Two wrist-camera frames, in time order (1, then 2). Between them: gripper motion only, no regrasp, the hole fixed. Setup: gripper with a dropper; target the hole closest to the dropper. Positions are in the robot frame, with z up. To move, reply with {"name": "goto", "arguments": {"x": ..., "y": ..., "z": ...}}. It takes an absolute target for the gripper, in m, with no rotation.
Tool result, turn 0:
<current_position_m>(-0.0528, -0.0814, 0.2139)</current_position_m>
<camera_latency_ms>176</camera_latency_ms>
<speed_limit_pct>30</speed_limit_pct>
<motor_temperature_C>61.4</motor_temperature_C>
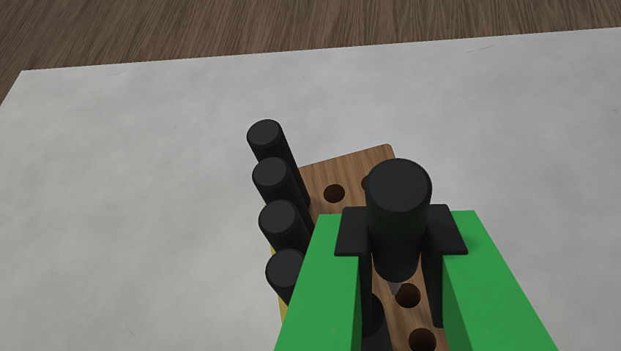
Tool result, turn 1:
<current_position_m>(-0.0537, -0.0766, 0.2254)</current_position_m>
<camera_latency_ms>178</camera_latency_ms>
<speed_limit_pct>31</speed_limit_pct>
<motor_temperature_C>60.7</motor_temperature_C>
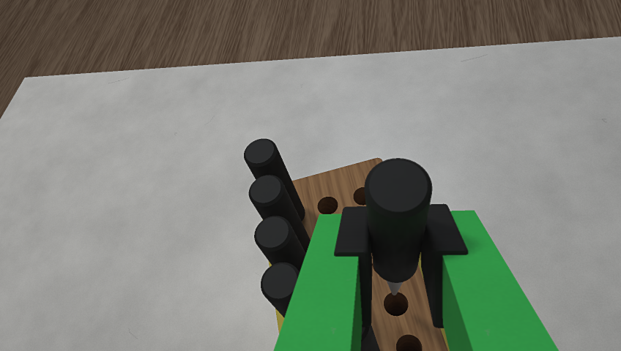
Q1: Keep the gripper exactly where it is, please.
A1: {"name": "goto", "arguments": {"x": -0.0537, "y": -0.0766, "z": 0.2254}}
